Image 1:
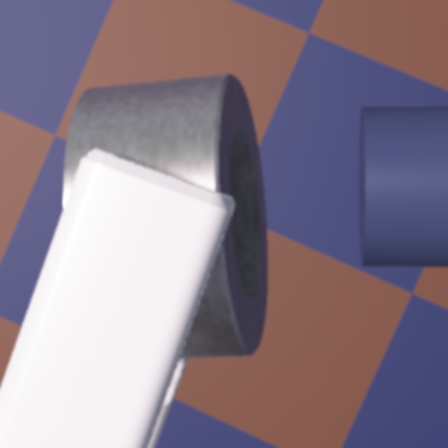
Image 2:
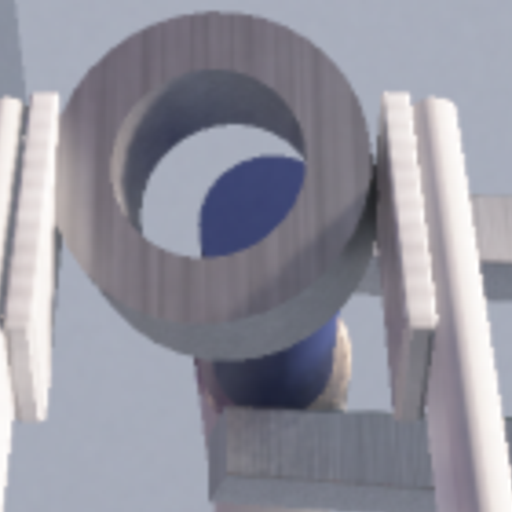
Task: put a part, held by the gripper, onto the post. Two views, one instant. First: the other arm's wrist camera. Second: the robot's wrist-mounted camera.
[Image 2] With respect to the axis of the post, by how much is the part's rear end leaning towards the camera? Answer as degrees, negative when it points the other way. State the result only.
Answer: 4
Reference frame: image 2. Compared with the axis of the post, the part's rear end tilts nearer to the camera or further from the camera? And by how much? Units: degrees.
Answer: Nearer, 4°
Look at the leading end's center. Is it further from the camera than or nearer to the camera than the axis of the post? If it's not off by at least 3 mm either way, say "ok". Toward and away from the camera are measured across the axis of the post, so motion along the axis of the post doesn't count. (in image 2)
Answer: ok
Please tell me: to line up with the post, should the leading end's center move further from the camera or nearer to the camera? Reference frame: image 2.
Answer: Further
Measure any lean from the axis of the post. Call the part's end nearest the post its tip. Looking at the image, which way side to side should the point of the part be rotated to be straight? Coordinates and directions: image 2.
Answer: Left
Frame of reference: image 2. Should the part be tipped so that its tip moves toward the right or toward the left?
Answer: Its tip should move toward the left.
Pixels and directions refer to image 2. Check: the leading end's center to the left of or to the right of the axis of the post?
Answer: Left
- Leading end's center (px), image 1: (245, 213)
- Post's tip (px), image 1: (361, 186)
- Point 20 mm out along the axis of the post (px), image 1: (127, 186)
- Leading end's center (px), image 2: (230, 210)
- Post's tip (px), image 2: (273, 224)
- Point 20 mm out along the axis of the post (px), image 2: (273, 134)
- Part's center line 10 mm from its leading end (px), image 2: (213, 173)
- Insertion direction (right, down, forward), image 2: [0.03, 0.51, 0.86]
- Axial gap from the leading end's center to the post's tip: 10 mm
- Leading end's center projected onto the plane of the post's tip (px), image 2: (232, 251)
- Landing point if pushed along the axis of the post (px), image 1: (360, 214)
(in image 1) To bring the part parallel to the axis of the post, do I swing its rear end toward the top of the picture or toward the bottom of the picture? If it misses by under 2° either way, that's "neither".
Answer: Up
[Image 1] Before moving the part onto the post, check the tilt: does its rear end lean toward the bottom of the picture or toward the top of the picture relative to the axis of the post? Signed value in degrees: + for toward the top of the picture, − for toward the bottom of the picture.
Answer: -4
